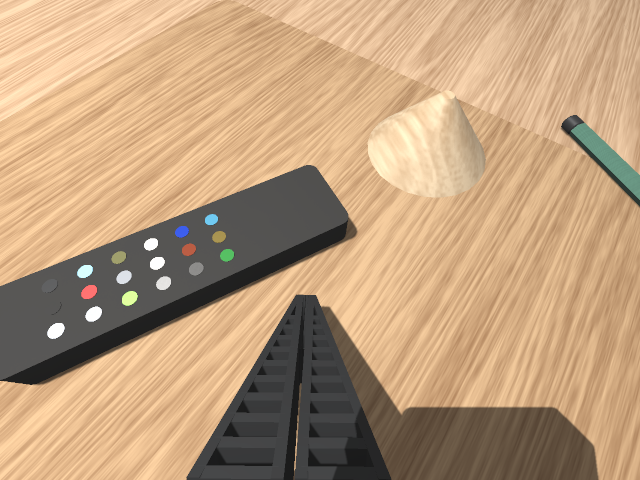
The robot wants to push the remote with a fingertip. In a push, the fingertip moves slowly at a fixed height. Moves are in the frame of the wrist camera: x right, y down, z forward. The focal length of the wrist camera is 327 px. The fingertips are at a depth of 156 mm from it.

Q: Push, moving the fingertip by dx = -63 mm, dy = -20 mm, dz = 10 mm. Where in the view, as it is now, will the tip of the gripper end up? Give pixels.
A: (183, 266)

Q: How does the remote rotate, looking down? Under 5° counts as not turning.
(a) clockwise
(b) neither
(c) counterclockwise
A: b

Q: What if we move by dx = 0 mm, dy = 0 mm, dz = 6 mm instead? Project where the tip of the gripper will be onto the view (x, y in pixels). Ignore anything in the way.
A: (306, 307)

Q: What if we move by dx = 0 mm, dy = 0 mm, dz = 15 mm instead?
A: (307, 303)

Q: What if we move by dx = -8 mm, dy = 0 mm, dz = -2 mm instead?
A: (289, 310)

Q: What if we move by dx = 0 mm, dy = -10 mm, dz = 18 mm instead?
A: (307, 284)

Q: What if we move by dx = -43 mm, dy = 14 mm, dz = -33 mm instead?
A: (189, 364)

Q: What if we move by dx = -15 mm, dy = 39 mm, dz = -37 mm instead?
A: (259, 439)

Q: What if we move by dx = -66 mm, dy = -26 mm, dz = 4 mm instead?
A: (172, 254)
